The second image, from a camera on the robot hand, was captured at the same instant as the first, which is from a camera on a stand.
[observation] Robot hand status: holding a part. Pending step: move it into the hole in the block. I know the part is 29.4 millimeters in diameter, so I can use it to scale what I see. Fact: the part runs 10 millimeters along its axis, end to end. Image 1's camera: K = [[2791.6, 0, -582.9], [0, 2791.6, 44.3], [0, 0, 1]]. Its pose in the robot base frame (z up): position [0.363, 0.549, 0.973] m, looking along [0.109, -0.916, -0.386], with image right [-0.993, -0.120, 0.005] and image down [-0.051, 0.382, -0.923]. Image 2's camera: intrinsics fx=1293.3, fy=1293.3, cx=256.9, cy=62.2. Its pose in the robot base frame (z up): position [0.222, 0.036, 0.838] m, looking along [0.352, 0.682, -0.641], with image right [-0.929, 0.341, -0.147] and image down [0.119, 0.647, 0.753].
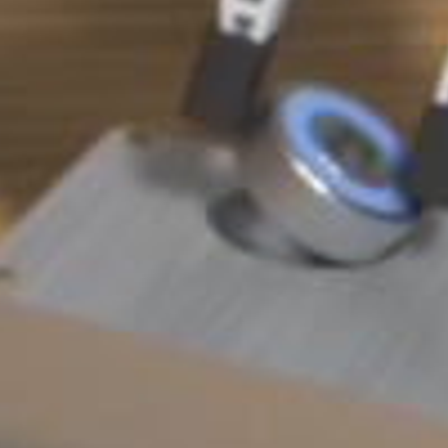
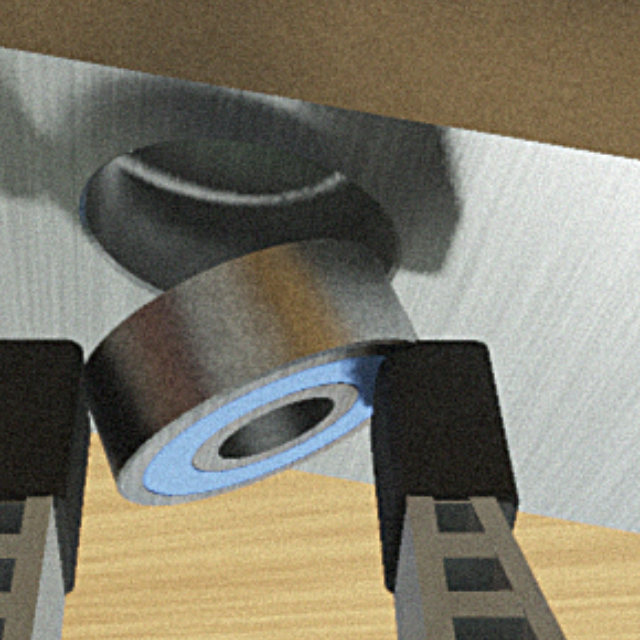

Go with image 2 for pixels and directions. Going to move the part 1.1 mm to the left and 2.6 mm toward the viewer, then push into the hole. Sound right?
Not yet. Tilt the part's tail end 31° to the left and 4° toward the viewer, pivoting on its leading end. Then make that move, and guide it straight in.
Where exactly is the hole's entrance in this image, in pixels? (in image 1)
(303, 225)
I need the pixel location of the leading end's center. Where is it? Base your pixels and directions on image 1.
(311, 189)
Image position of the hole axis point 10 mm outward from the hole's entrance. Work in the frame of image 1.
(311, 169)
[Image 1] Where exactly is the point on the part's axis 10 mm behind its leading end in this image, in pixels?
(350, 149)
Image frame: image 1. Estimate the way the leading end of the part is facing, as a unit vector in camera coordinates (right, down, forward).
[-0.41, 0.66, 0.64]
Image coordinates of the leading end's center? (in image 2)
(234, 328)
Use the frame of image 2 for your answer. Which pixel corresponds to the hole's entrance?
(238, 238)
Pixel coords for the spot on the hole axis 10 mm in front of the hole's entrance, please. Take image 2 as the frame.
(220, 333)
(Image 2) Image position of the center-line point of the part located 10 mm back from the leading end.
(276, 427)
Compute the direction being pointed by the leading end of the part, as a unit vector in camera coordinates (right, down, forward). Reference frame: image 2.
[-0.38, -0.77, 0.51]
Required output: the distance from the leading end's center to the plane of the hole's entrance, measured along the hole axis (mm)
7.8 mm
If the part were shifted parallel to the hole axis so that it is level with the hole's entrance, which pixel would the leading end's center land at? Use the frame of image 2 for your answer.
(247, 255)
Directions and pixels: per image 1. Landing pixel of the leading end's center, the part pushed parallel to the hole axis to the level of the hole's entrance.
(305, 233)
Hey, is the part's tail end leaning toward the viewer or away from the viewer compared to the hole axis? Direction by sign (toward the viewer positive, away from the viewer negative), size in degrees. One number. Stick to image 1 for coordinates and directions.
12
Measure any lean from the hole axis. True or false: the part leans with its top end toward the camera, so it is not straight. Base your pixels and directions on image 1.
True
